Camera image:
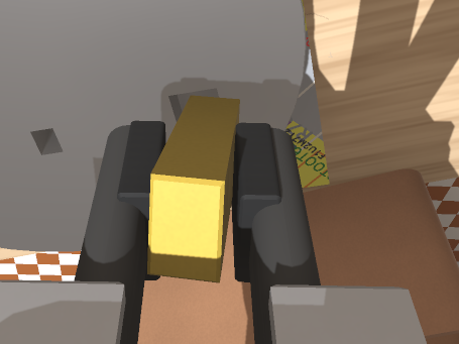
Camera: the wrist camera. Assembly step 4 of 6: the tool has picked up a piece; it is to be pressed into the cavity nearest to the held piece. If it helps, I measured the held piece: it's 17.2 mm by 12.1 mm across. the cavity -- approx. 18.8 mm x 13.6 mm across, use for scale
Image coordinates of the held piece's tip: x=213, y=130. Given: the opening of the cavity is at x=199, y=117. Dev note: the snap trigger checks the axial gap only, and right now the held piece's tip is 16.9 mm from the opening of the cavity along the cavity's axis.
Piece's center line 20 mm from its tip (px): x=203, y=165
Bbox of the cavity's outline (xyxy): [168, 88, 229, 145]
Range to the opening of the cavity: 15.4 cm
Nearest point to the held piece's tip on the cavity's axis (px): x=198, y=163
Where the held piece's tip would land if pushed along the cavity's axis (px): x=213, y=86
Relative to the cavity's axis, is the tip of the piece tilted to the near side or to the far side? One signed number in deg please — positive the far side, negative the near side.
23
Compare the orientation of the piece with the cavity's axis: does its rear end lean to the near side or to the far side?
Near side
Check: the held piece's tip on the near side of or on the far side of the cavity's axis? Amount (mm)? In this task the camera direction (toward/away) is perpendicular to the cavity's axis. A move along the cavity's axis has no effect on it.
Near side, 11.1 mm
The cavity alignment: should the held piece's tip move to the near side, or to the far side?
Far side
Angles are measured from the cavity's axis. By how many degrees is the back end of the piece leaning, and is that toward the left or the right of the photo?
7°, toward the left.
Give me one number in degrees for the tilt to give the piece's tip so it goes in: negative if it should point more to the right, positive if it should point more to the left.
+7°
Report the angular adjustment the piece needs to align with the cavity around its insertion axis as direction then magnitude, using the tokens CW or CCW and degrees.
CCW 13
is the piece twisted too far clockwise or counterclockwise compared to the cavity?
clockwise
